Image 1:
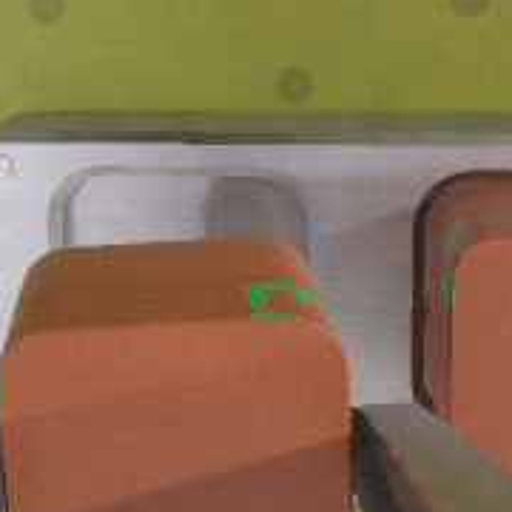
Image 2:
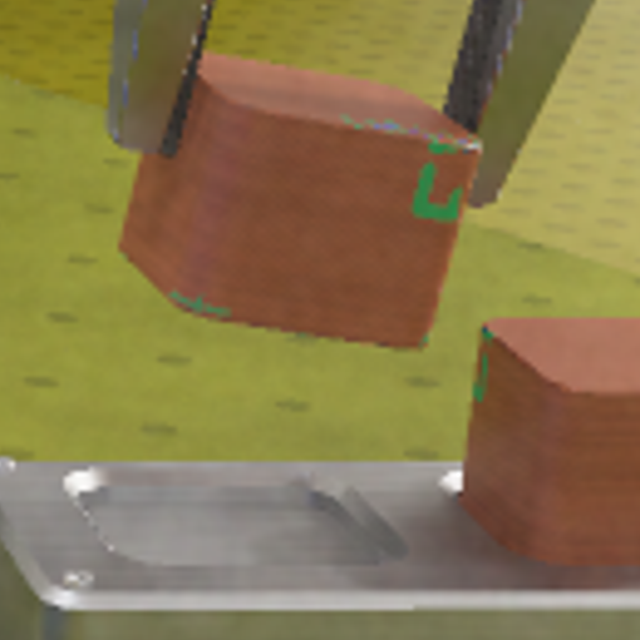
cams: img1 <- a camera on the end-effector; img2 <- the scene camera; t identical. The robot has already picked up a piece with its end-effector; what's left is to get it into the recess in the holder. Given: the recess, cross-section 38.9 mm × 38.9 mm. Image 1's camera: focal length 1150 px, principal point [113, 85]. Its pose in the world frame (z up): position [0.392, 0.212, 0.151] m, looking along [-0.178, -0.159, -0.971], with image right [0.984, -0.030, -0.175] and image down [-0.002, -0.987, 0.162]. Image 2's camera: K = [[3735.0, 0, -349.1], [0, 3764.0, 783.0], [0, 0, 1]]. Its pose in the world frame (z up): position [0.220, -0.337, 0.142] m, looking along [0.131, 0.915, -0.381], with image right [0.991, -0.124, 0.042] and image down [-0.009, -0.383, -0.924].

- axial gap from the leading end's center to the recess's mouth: 31.2 mm
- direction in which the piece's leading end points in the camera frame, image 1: [0.02, -0.17, 0.99]
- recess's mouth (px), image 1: [183, 299]
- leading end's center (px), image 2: [269, 297]

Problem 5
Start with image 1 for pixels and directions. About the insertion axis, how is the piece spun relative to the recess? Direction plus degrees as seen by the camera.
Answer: CCW 2°

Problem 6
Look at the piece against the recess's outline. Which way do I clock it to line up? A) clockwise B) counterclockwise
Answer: A
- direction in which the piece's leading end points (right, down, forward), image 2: [-0.19, 0.91, 0.36]

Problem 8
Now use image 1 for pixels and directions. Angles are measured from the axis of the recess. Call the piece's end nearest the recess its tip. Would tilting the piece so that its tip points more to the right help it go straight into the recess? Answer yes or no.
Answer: yes

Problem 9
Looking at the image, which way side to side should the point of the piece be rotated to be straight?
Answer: Right
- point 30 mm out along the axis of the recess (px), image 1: [156, 377]
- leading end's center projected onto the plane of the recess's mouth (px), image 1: [195, 296]
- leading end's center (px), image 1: [170, 377]
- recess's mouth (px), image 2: [233, 515]
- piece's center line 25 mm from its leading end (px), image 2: [316, 119]
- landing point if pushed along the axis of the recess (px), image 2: [246, 514]
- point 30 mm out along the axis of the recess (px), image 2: [255, 307]
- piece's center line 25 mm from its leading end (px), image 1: [176, 473]

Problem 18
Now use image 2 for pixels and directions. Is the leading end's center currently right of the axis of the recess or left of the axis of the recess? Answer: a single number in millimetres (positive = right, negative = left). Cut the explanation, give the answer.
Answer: 1.8

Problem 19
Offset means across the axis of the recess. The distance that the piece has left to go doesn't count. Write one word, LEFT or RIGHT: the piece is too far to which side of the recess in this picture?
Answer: RIGHT
